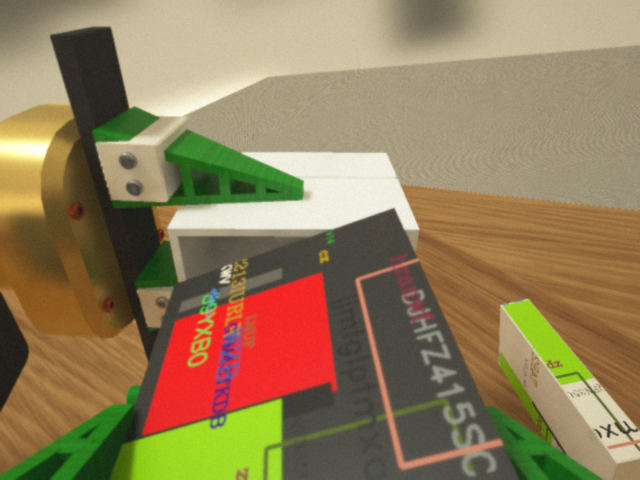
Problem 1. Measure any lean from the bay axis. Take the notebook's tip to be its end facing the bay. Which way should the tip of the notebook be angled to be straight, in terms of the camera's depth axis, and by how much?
Away from the camera, 2°
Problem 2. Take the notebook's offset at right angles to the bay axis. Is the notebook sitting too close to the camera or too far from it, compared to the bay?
Too close
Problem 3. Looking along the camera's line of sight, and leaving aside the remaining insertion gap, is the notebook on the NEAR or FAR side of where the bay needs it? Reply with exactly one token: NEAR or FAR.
NEAR
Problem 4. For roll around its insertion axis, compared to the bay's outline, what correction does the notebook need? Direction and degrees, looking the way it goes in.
Clockwise 21°
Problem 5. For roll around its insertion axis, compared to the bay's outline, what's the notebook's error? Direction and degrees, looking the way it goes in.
Counterclockwise 21°
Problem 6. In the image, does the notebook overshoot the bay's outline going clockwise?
No.
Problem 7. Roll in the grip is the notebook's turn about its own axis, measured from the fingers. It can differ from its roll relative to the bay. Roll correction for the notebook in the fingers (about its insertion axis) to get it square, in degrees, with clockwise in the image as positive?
21°
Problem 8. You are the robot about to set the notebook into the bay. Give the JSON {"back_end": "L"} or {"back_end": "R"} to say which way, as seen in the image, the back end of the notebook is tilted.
{"back_end": "R"}
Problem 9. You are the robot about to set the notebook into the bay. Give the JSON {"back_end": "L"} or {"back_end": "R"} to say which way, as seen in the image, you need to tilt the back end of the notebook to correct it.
{"back_end": "L"}
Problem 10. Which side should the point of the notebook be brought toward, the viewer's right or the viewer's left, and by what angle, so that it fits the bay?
The viewer's right, 4°
